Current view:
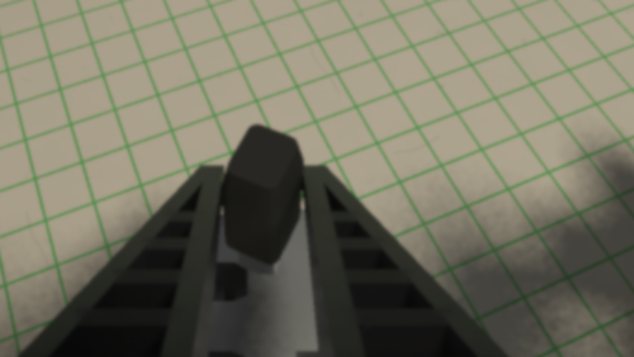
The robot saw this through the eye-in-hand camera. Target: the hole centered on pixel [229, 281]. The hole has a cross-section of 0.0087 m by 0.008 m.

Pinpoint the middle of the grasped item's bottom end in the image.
[263, 256]
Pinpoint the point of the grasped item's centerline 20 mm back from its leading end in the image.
[263, 207]
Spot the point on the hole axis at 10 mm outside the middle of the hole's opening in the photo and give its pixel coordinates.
[227, 263]
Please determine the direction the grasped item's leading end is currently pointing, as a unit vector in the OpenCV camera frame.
[0.00, 0.69, 0.72]
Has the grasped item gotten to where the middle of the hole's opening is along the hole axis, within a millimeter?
no
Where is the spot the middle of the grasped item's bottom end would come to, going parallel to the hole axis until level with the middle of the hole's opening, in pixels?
[263, 276]
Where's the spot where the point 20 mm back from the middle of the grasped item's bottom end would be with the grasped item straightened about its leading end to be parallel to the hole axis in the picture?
[263, 214]
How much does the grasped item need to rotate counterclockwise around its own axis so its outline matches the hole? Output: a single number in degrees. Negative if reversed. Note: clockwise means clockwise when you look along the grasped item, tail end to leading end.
25
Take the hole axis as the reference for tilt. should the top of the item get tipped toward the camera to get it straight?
yes
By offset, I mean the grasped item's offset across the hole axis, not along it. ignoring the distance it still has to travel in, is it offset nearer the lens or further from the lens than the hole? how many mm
further from the lens, 0.6 mm
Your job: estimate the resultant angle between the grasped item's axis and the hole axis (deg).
4
